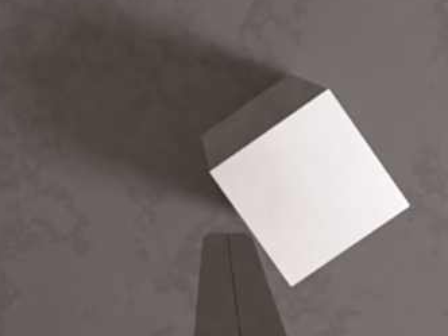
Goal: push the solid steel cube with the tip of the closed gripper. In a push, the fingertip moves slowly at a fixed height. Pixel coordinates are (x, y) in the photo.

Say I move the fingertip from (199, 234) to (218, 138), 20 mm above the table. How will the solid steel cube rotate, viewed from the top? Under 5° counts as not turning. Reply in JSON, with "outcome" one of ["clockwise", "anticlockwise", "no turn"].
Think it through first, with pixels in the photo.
In the photo, it goes mostly up.
The center of mass is at (290, 165).
The push's line passes left of the center of mass.
Pushing up, left of the center of mass, turns it clockwise.
Answer: {"outcome": "clockwise"}
